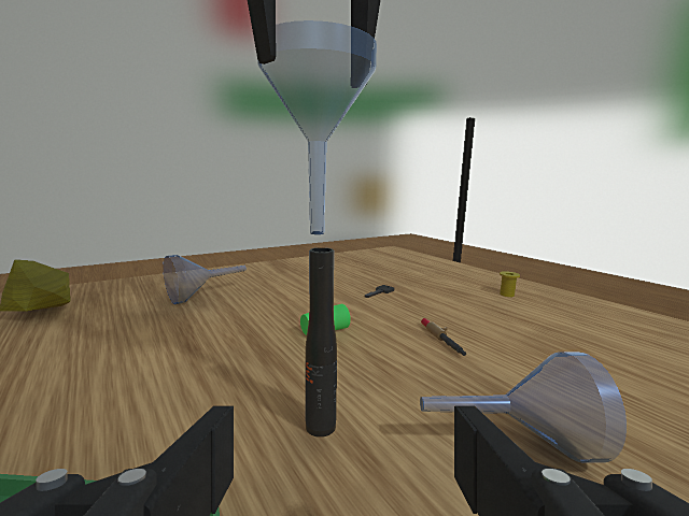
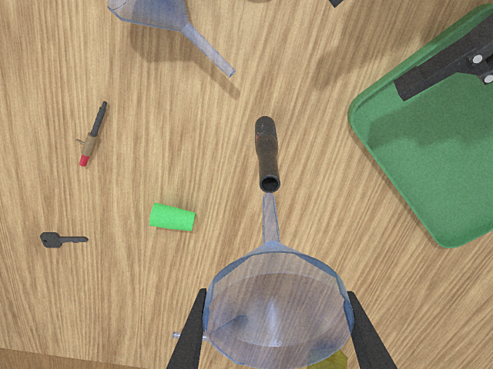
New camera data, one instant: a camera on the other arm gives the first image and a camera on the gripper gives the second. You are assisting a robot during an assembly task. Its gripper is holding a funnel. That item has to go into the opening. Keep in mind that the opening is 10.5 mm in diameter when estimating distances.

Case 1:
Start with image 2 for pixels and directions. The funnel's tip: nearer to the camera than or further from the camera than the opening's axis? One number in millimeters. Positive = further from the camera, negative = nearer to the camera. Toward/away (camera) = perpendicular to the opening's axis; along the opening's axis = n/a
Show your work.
Image 2: tip at [268, 197], opening at [269, 184]
Image 1: tip at [317, 233], opening at [321, 249]
Let g be the gap along the axis, d the offset away from image 2's camera, and s the offset to the right in image 2
s ≈ -1.5 mm
In image 2 it looks 8.0 mm out along the axis: 0.5 g + 0.87 d + 0.01 s = 8.0
In image 1 it looks 8.7 mm out along the axis: 0.98 g + 0.14 d - 0.15 s = 8.7
Solving: g = 8.0 mm, d = 4.6 mm
Answer: 4.6
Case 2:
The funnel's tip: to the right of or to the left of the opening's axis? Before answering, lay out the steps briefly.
Tip at [268, 197], opening at [269, 184]
Gap along the axis ≈ 8.0 mm
Pushed straight in, it lands at [267, 190]
Its miss has a component of 2.4 px to the left
Scale that way ≈ 1.58 px/mm
Offset = 2.4 / 1.58 = 1.5 mm
Answer: left
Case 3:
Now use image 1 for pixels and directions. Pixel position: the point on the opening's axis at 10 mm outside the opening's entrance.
[321, 231]
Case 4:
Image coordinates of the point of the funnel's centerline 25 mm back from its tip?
[317, 186]
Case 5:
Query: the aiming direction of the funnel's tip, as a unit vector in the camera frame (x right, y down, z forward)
[-0.02, 0.97, 0.24]
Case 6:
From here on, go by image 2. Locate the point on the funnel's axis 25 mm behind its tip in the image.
[270, 221]
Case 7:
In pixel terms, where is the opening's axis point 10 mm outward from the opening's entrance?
[270, 192]
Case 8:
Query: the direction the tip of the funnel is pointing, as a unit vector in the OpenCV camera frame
[0.02, -0.50, 0.87]
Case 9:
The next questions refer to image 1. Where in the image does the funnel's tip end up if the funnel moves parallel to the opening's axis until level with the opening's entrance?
[317, 248]
